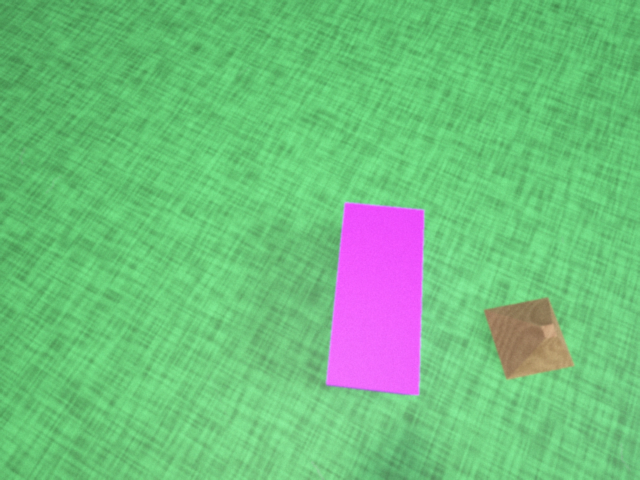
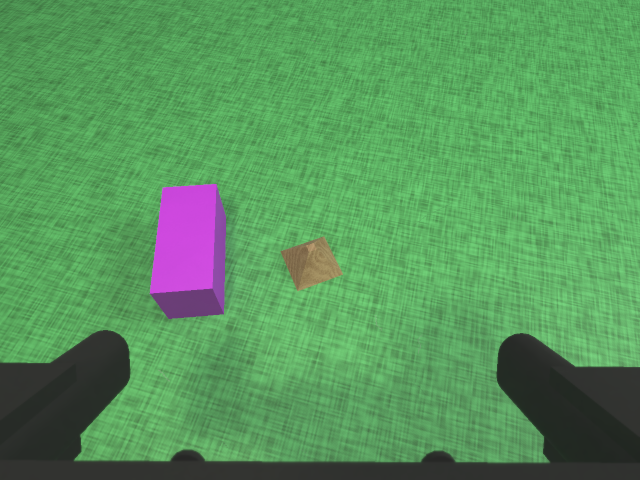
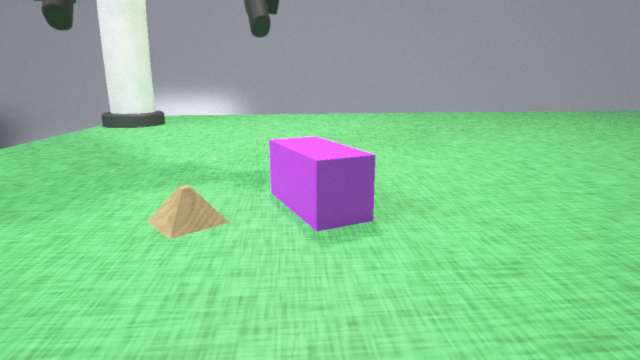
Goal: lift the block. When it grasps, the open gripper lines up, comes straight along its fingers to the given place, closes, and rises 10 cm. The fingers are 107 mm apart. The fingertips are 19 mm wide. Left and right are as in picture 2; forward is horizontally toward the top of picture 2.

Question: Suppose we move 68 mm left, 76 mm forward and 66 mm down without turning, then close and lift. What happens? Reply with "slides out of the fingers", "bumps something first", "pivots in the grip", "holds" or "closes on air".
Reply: slides out of the fingers

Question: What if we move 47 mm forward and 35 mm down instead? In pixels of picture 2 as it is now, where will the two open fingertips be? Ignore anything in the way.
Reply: (187, 272) and (441, 274)

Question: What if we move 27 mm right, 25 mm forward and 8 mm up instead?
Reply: (228, 273) and (573, 276)

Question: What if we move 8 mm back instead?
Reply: (125, 387) and (501, 389)
